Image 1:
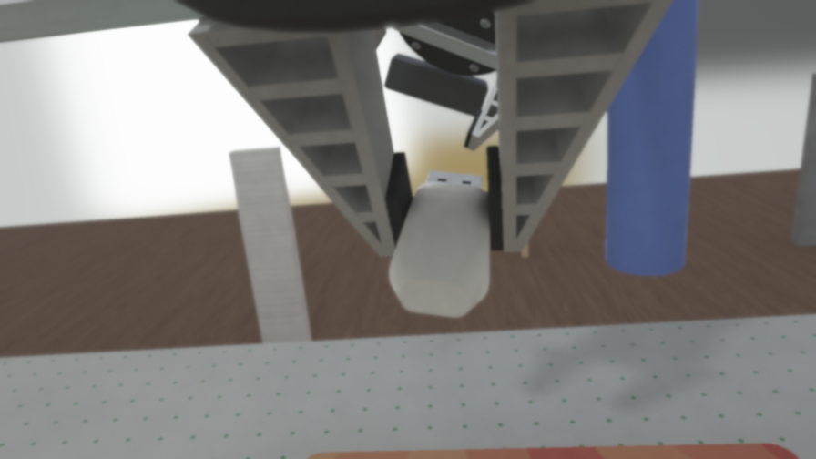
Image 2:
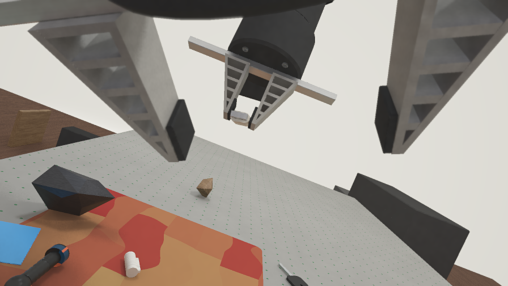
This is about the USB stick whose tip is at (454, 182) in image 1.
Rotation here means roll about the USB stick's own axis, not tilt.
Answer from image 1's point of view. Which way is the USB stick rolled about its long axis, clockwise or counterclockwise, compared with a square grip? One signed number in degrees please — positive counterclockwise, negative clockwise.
-10

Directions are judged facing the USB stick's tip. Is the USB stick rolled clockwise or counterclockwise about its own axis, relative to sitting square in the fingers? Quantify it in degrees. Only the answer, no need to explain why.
10 degrees counterclockwise

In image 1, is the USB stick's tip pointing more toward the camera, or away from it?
Away

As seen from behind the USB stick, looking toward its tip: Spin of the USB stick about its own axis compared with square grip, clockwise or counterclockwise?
Clockwise
